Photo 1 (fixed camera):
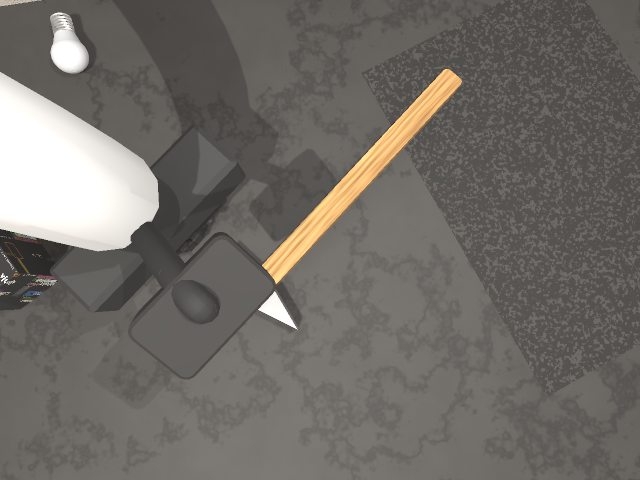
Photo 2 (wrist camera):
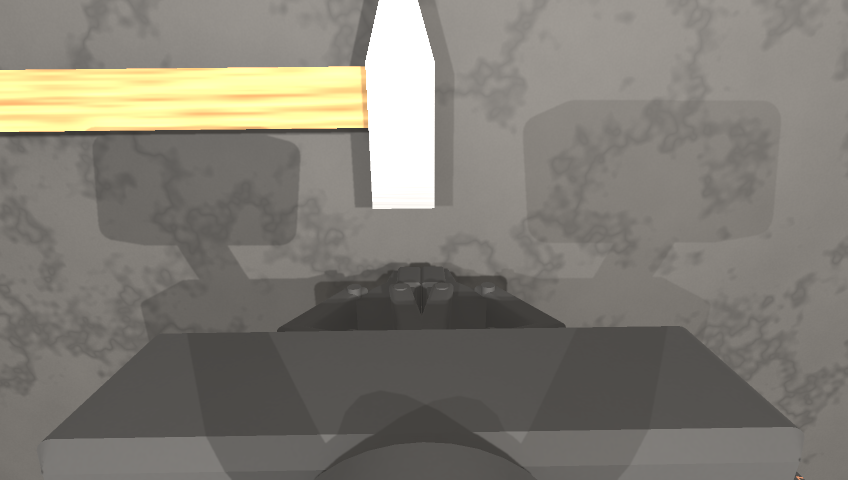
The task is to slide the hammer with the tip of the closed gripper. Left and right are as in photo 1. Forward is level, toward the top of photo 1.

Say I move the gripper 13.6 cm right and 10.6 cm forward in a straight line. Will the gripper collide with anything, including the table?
No.
